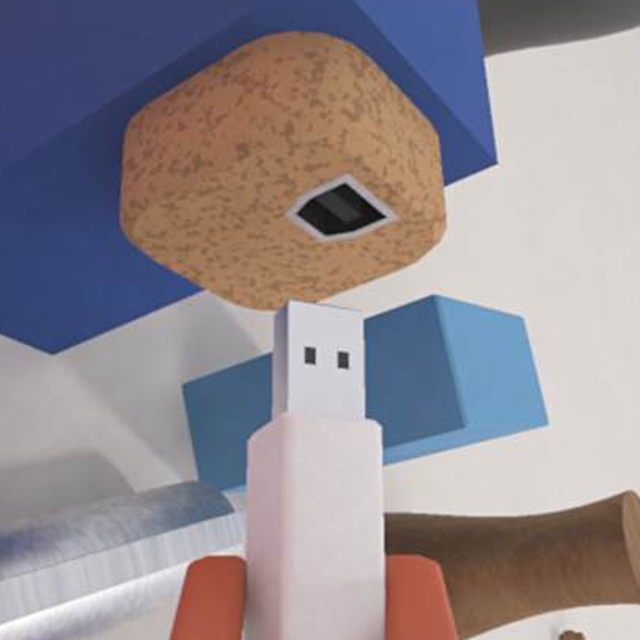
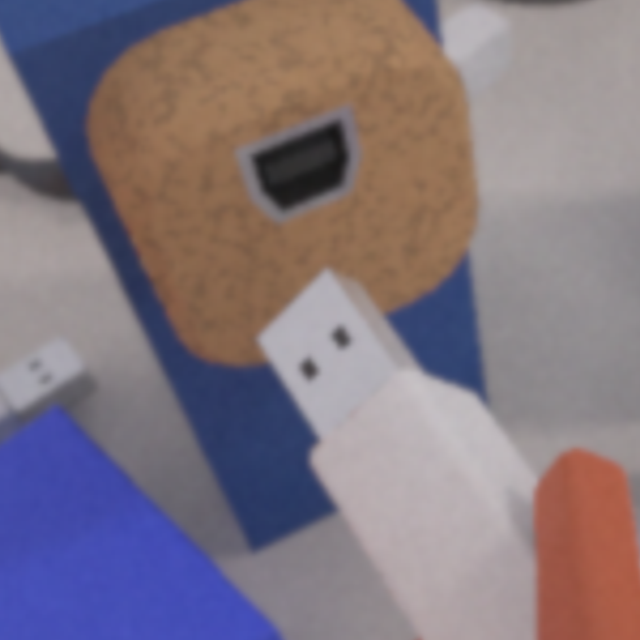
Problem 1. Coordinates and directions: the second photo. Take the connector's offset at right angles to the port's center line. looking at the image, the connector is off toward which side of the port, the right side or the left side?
the left side

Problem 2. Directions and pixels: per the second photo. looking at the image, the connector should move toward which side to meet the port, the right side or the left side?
the right side

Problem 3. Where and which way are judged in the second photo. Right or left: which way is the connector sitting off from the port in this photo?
left

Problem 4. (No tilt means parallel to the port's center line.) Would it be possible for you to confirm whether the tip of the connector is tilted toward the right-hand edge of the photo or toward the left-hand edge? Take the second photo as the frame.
It is tilted toward the left-hand edge.

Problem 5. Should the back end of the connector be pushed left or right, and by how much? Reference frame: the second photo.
Left, 2.8°

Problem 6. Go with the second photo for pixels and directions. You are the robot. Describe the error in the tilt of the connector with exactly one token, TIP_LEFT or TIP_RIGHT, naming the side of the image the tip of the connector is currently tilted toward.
TIP_LEFT

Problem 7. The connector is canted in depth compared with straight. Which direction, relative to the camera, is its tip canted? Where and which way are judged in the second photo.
Toward the camera

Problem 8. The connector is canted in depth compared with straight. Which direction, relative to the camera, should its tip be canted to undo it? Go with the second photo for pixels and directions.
Away from the camera

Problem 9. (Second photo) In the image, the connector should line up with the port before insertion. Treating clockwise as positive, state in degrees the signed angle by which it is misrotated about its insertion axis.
-31.3°

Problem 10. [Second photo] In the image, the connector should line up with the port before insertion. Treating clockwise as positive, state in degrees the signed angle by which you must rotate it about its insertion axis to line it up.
+31.3°

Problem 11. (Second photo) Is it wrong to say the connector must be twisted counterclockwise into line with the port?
Yes
